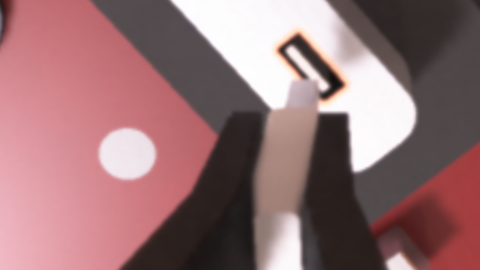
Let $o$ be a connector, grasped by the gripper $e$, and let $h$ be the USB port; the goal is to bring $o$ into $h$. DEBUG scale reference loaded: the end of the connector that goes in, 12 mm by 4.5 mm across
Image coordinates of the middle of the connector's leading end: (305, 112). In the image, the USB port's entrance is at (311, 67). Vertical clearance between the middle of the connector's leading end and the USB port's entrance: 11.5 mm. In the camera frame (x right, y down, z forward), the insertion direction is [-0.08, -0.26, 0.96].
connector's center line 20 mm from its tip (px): (292, 180)
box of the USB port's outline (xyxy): [274, 30, 347, 103]
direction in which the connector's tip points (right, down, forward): [0.00, -0.33, 0.94]
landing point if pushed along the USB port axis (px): (307, 83)

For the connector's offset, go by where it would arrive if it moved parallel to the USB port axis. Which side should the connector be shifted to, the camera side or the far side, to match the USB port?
The camera side, 2.9 mm.

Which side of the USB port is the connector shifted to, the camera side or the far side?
The far side, 2.9 mm.

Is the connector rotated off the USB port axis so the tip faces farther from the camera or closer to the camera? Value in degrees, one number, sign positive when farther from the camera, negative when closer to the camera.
-4.4

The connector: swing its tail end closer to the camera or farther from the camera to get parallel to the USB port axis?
closer

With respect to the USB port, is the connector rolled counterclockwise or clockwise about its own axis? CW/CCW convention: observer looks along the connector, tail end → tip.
clockwise

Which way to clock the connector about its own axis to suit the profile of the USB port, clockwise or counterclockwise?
counterclockwise

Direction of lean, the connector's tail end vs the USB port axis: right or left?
left

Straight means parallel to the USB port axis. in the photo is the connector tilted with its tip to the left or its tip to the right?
right

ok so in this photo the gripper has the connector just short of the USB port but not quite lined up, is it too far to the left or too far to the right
too far to the left

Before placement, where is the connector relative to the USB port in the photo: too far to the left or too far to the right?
It's too far to the left.
